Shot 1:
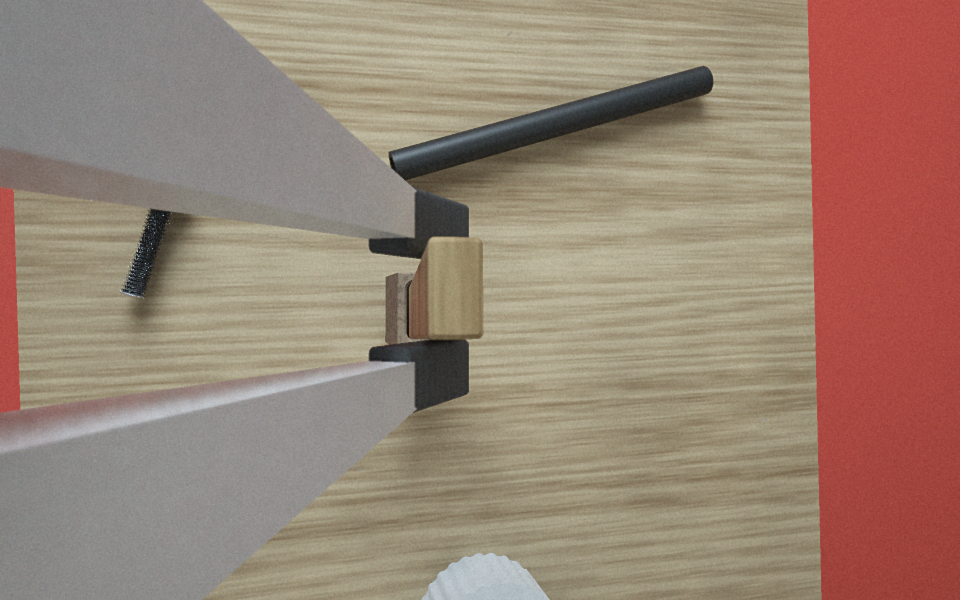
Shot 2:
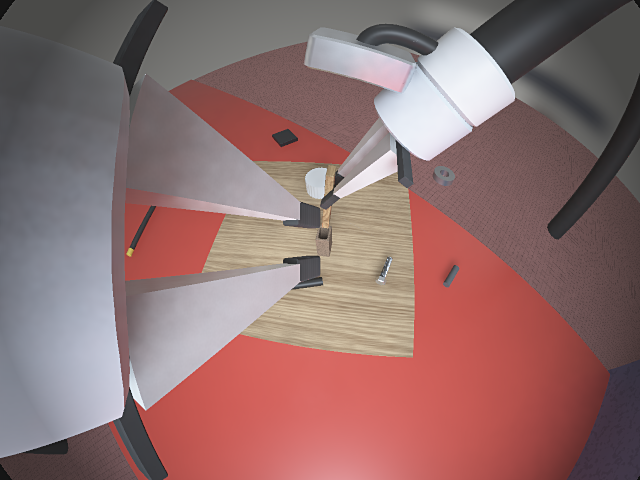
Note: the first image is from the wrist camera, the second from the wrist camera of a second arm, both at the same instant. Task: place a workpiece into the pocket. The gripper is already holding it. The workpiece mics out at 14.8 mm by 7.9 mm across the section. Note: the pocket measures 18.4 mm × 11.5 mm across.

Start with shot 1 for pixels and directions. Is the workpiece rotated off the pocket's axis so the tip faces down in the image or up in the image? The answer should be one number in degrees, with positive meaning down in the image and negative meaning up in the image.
3
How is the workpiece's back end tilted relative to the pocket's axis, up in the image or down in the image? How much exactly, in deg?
Up, 3 degrees
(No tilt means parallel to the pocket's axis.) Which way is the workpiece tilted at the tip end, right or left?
Right
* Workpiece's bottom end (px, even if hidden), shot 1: [423, 312]
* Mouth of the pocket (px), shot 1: [425, 311]
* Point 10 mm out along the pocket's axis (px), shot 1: [430, 311]
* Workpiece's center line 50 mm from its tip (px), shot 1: [436, 302]
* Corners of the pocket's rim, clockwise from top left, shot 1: [406, 281], [443, 281], [443, 340], [406, 340]
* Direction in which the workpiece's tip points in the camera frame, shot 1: [-0.14, 0.06, 0.99]
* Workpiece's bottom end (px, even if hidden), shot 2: [326, 223]
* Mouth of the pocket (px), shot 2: [323, 232]
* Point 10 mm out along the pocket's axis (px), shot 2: [323, 228]
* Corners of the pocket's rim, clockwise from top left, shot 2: [320, 226], [329, 227], [326, 239], [318, 237]
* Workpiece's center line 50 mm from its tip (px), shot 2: [328, 197]
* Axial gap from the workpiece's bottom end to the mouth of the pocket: 21 mm
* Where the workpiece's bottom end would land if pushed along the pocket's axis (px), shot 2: [326, 233]
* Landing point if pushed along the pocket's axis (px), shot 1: [413, 311]
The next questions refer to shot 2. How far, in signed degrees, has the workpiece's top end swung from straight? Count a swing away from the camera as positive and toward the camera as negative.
-4°
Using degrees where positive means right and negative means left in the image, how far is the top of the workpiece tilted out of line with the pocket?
5°
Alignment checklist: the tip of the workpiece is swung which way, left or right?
left
